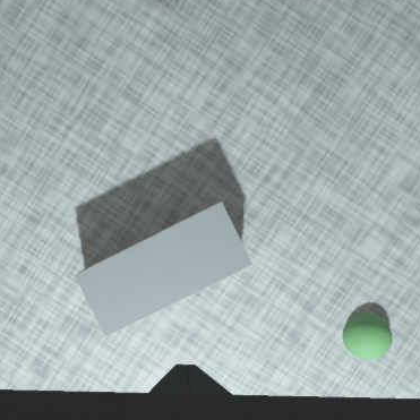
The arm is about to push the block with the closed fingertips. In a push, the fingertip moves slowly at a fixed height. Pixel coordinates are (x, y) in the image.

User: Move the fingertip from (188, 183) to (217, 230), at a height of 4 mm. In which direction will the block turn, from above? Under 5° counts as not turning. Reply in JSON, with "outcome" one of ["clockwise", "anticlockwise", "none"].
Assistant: {"outcome": "clockwise"}
